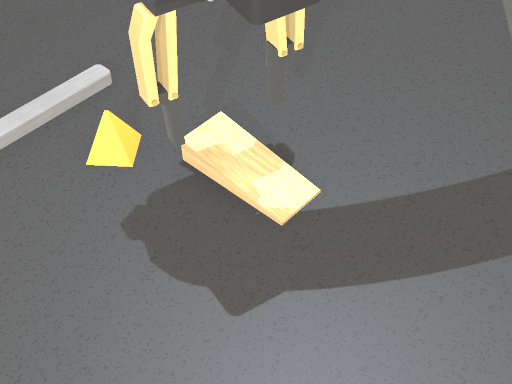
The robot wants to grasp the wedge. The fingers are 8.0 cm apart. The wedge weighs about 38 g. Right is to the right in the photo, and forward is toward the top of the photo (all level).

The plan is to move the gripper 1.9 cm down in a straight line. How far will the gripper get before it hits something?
All the way
